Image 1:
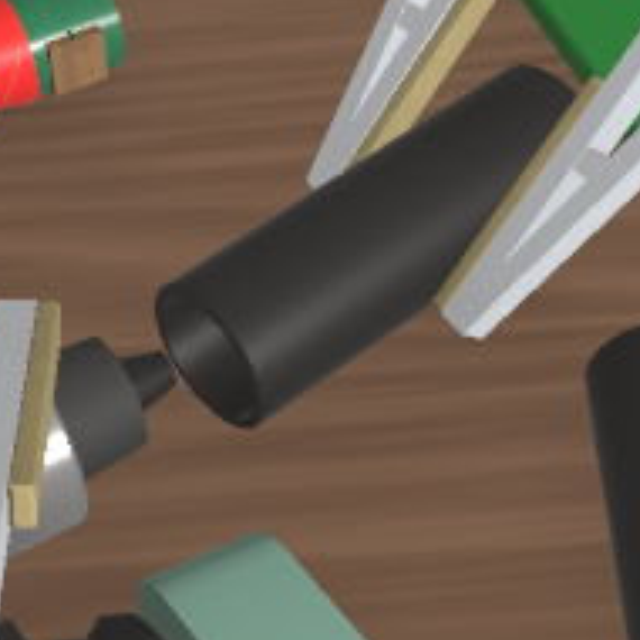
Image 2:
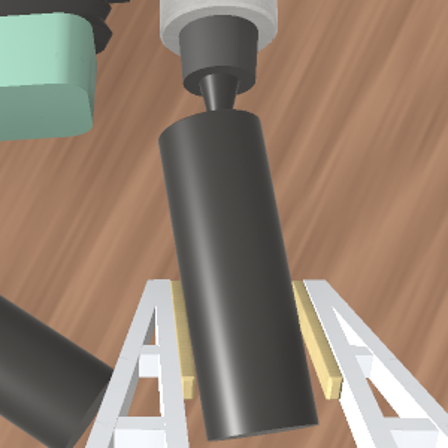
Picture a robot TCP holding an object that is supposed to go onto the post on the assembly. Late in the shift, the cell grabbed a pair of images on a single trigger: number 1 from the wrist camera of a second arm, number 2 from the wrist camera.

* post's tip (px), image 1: (166, 368)
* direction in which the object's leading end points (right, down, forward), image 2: [-0.14, -0.97, 0.21]
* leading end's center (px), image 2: (209, 131)
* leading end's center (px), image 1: (206, 358)
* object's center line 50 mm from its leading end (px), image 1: (503, 161)
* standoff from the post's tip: 4.2 mm
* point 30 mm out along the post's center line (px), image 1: (375, 268)
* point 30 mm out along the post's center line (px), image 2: (222, 264)
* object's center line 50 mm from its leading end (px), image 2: (254, 389)
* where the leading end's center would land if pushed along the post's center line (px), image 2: (208, 111)
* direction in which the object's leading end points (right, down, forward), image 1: [-0.78, 0.50, -0.38]

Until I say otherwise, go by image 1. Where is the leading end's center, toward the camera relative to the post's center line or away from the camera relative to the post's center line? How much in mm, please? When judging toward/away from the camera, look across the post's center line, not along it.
toward, 2.4 mm
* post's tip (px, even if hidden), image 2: (219, 114)
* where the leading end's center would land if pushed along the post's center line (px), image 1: (175, 373)

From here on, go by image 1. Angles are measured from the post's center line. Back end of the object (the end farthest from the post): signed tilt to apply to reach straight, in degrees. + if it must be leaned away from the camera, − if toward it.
-4°

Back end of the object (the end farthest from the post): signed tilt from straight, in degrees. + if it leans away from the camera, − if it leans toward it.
4°

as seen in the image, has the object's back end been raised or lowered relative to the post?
it's been raised.
